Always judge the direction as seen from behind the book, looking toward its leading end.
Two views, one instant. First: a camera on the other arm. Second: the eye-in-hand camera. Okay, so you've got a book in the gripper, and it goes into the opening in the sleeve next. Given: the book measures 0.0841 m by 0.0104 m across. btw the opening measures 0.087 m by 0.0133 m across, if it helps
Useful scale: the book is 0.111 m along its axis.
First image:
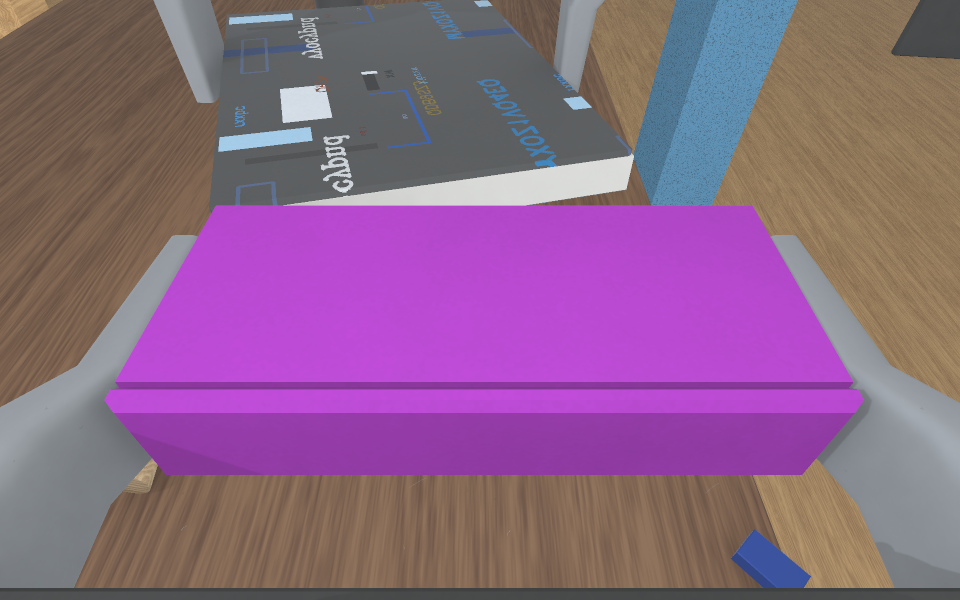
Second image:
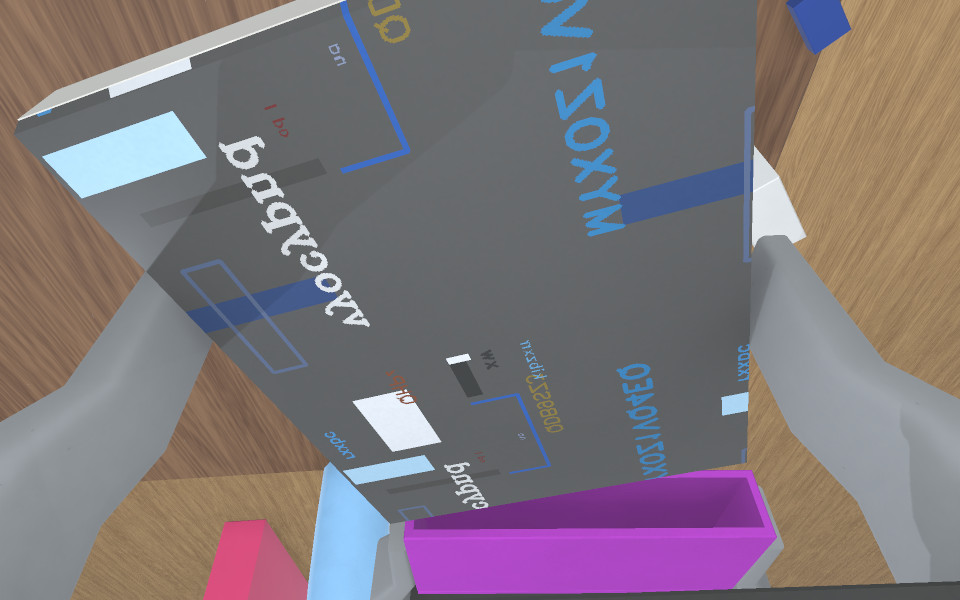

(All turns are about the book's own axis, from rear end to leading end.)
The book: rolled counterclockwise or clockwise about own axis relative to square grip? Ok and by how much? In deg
0 degrees
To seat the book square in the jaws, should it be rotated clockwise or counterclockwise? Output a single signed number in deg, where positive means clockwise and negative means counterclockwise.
0
